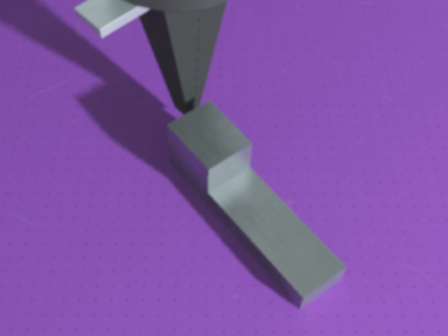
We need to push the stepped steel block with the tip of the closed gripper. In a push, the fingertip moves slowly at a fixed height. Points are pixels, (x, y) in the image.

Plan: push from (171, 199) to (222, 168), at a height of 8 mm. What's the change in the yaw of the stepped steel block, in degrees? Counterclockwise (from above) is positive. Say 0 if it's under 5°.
-25
